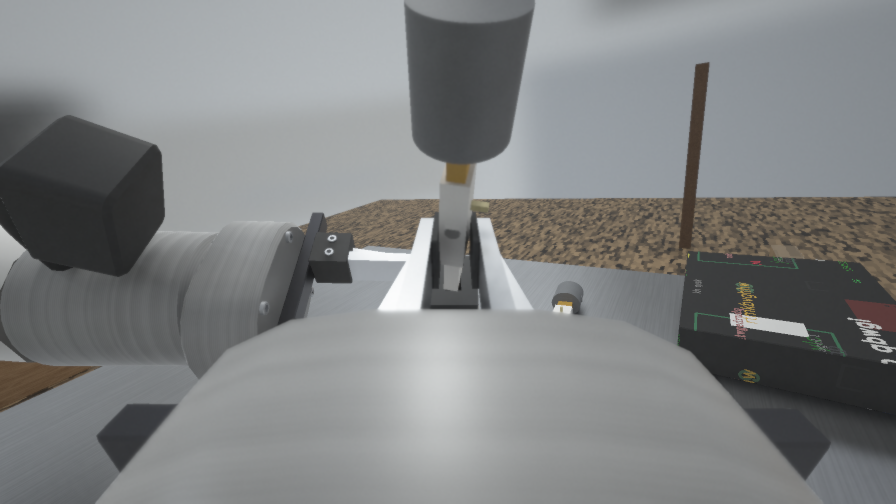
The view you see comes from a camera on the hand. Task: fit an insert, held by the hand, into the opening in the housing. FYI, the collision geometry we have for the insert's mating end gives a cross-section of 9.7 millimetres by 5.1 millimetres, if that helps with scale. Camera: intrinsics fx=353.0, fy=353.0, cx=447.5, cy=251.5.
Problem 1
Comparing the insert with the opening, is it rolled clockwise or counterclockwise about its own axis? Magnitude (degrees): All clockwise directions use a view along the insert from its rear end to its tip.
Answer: 10° clockwise
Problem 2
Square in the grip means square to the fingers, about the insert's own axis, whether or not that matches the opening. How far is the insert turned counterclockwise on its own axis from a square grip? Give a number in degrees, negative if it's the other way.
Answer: -10
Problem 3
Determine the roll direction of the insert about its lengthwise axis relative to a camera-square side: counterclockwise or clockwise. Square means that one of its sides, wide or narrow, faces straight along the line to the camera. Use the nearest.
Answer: Clockwise
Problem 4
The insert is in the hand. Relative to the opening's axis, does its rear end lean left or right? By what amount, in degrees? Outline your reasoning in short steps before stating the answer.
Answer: Tip at (452,280)
50 mm back along its center line: (459,168)
If it were straight, that would be at (451,168)
The difference has a component of 7.9 px right
At about 3.84 px/mm, that's 7.9 / 3.84 = 2.1 mm
Its rear end leans asin(2.1 / 50) = 2° that way, so its tip points left
So: 2° right
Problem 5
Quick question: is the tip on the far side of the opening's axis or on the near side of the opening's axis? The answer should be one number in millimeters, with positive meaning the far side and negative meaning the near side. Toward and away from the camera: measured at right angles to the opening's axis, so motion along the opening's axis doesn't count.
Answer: -8.1
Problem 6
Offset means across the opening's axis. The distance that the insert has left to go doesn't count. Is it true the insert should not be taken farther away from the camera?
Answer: No
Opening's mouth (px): (453,279)
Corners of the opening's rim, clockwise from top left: (445,268), (460,268), (461,290), (445,290)
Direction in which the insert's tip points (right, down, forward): [-0.02, 0.64, 0.77]
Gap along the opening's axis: 10.7 mm
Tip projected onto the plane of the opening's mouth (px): (453,295)
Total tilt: 2°
